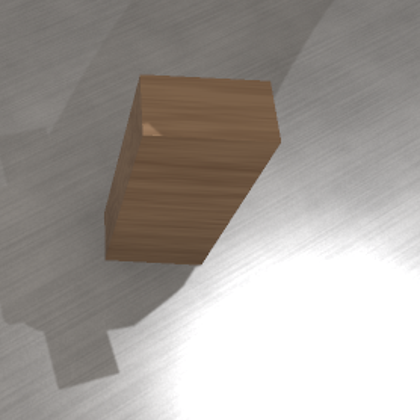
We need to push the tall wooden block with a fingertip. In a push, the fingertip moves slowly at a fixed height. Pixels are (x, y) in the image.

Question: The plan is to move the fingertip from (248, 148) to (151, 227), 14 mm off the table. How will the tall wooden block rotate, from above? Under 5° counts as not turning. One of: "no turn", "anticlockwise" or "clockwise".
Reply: clockwise
